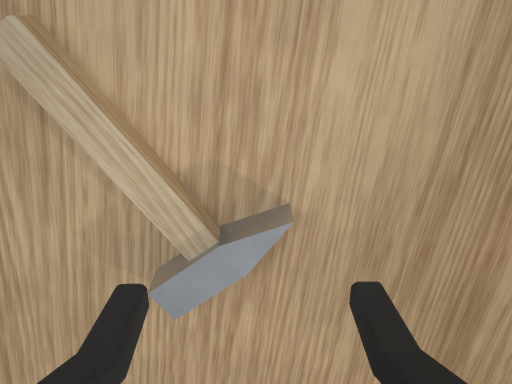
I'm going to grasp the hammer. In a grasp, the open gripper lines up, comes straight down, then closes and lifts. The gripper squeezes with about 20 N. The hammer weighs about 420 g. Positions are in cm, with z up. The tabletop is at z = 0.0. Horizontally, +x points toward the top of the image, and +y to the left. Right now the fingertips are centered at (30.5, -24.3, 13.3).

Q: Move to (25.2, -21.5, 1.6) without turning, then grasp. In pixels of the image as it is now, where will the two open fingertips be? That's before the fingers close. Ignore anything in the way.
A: (153, 246) and (253, 245)

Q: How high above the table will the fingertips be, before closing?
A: 1.6 cm

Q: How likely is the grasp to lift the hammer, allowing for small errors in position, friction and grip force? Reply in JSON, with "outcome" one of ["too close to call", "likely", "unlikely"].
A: {"outcome": "unlikely"}

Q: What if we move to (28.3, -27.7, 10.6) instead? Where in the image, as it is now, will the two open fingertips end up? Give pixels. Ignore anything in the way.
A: (261, 298) and (419, 296)

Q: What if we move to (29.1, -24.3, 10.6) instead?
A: (167, 281) and (330, 279)

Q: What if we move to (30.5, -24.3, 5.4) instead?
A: (184, 190) and (312, 189)
